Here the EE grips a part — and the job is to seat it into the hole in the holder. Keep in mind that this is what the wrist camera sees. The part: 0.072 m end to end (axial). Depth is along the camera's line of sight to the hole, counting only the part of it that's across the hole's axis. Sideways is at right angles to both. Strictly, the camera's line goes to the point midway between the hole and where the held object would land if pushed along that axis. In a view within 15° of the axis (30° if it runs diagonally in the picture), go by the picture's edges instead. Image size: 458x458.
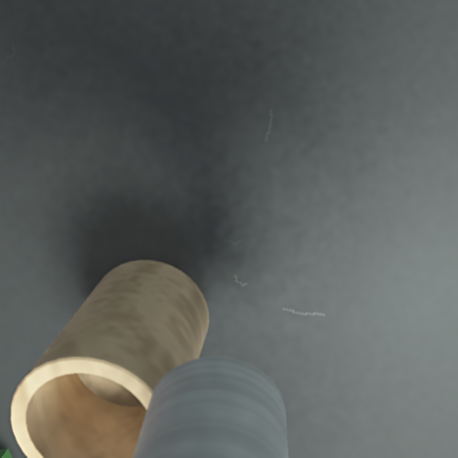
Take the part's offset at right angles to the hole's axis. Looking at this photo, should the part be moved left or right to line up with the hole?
It should be moved left.

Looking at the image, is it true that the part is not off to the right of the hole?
No

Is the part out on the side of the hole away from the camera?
No

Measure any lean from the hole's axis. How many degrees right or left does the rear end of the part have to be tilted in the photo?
4° left.

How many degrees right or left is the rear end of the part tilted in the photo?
4° right.

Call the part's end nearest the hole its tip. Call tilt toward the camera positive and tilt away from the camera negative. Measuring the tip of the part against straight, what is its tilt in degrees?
-2°

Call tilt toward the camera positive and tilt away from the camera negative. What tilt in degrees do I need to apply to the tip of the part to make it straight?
+2°
